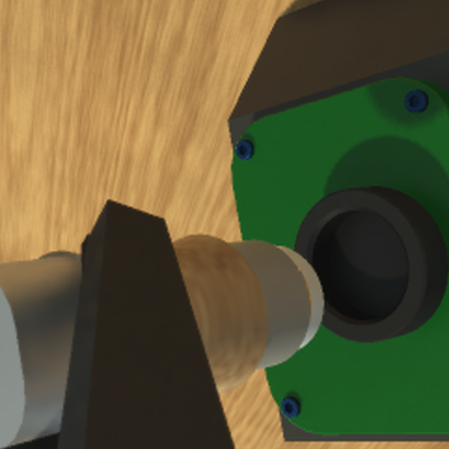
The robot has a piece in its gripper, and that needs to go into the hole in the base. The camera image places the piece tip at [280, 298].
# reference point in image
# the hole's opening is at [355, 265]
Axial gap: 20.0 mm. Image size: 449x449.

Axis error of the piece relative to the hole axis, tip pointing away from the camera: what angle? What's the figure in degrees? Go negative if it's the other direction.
1
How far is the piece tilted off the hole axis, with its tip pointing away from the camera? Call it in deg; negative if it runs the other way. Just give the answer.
1
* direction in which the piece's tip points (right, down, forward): [0.75, -0.05, 0.66]
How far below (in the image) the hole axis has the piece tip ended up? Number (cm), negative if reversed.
0.32
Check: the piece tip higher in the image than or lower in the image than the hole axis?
lower
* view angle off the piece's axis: 38 deg
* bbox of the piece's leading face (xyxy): [241, 247, 323, 348]
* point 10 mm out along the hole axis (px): [320, 271]
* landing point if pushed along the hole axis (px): [352, 284]
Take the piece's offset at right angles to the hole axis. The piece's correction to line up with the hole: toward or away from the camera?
Toward
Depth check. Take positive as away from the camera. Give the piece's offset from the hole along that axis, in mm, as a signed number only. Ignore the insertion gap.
+1.4
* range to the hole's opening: 18.5 cm
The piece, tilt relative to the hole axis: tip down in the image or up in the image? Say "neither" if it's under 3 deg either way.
neither
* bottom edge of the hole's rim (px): [366, 320]
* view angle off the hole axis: 34 deg
